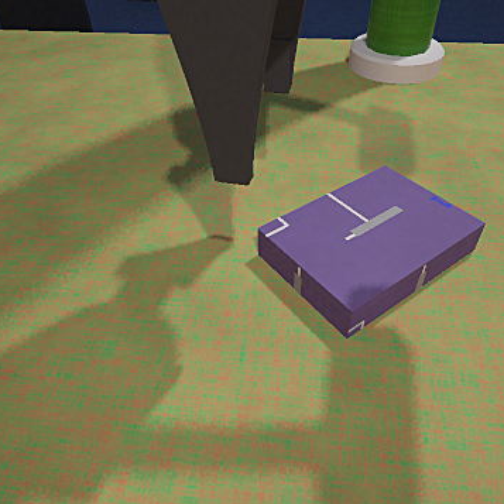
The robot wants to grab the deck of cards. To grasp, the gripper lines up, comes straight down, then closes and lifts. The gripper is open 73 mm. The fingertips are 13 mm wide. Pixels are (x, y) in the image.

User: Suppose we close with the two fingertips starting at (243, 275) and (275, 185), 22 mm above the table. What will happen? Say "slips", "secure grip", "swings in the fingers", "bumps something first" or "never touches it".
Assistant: never touches it
